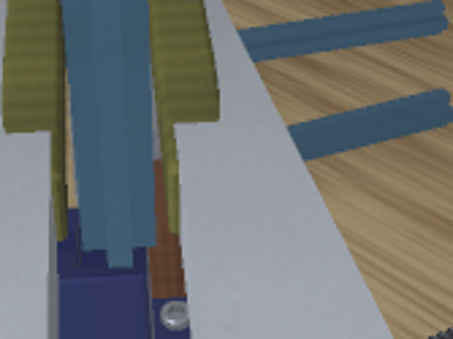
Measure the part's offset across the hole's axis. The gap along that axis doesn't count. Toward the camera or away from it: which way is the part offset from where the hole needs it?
Toward
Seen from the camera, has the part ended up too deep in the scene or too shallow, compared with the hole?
Too shallow
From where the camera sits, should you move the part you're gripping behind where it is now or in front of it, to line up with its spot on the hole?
Behind
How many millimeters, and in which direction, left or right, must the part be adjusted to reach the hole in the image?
3.7 mm, left
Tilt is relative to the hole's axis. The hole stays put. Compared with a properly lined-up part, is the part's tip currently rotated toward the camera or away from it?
The tip is rotated 6° away from the camera.
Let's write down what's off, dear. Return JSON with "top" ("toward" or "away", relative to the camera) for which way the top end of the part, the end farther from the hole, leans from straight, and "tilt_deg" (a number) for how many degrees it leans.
{"top": "toward", "tilt_deg": 6}
